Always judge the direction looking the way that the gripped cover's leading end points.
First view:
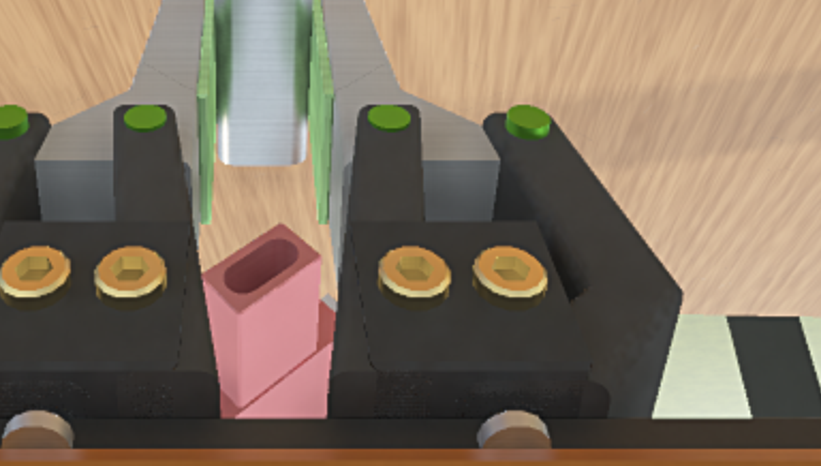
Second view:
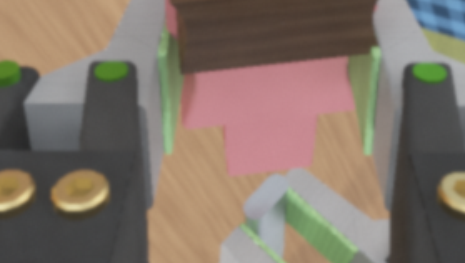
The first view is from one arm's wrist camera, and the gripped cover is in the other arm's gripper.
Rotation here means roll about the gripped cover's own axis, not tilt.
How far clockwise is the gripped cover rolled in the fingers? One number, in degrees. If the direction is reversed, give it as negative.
-7.6
